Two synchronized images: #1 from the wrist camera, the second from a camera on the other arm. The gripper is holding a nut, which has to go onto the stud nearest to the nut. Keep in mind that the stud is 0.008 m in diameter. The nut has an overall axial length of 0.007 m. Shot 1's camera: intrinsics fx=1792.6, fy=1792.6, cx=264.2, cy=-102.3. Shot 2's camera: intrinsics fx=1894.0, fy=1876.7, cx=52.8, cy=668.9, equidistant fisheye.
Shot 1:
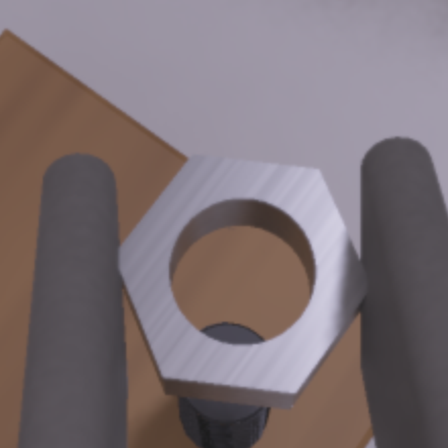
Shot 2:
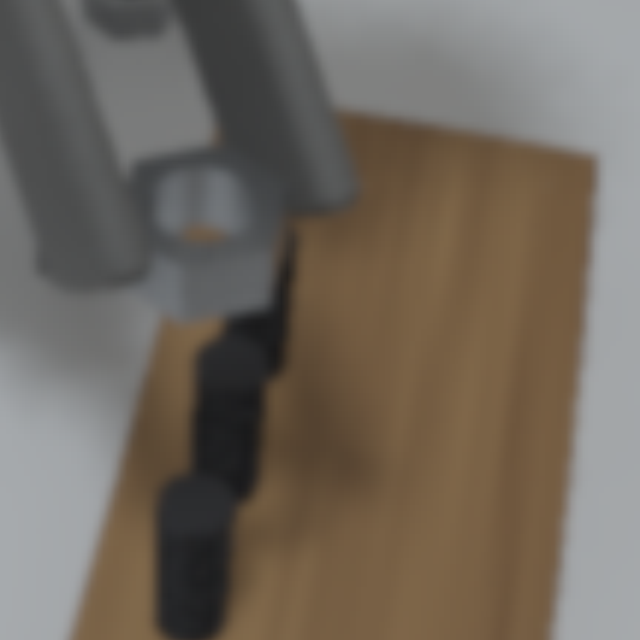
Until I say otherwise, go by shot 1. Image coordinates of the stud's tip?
(227, 372)

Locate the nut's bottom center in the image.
(240, 294)

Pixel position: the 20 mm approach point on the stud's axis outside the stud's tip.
(231, 324)

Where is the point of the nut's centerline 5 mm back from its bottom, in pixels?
(242, 277)

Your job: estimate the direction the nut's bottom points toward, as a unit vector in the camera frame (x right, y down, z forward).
[-0.03, 0.40, 0.91]

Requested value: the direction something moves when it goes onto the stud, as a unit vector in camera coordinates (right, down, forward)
[-0.03, 0.40, 0.91]

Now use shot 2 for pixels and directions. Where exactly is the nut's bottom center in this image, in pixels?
(200, 262)

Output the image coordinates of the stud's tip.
(196, 502)

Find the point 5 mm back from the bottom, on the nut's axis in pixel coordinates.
(201, 219)

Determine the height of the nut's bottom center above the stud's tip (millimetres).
32.8

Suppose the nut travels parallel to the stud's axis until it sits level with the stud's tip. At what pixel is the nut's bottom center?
(190, 498)

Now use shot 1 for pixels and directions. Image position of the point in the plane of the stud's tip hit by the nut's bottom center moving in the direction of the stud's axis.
(231, 380)
